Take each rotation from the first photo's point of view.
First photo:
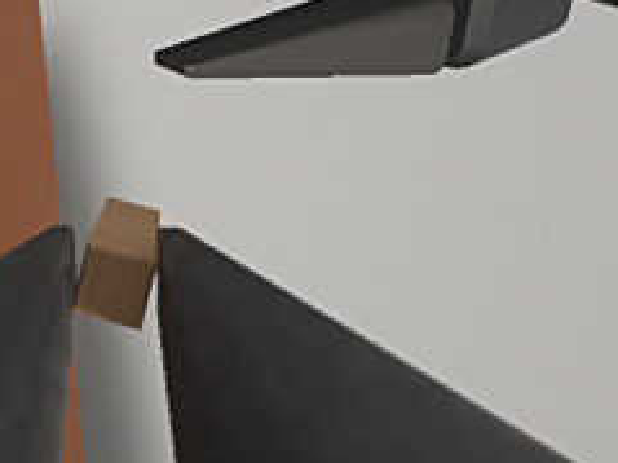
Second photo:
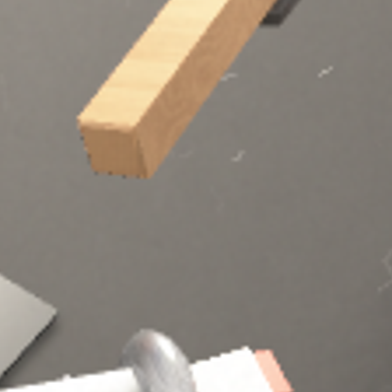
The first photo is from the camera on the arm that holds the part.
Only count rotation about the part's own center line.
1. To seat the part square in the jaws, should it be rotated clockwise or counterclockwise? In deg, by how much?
15 degrees counterclockwise

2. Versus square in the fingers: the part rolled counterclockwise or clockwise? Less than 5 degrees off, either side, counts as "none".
clockwise
